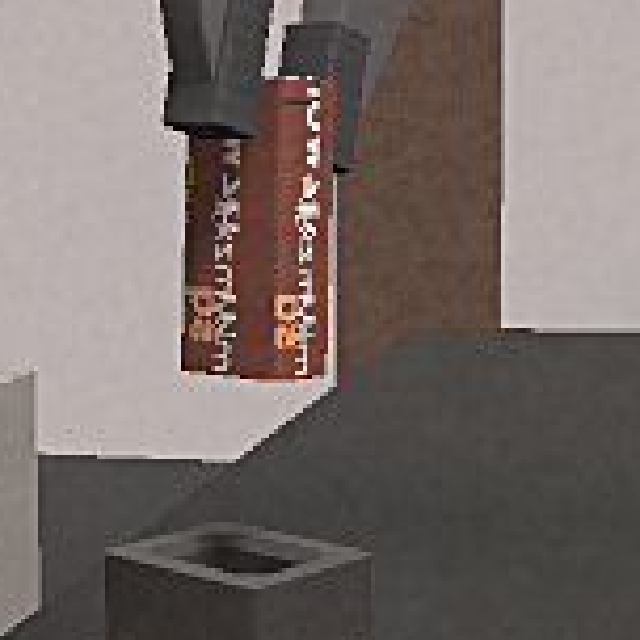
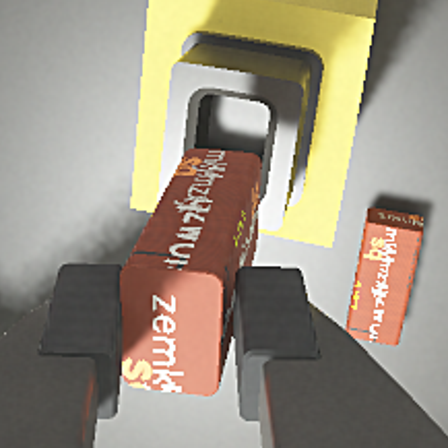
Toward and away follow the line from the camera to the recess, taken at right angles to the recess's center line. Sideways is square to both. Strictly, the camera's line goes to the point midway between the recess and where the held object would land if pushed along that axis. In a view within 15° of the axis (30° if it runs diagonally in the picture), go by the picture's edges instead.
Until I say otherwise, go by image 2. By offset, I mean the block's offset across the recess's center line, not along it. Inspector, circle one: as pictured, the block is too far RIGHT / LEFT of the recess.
Right

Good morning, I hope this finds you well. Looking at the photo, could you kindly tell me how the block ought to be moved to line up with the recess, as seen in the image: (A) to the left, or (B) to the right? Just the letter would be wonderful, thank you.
A

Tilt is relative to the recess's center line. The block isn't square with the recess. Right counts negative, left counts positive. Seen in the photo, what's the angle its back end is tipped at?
-3°

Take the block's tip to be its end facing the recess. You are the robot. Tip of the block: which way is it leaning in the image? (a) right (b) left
b

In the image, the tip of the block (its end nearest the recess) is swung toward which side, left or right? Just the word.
left

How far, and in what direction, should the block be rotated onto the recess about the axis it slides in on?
5 degrees clockwise
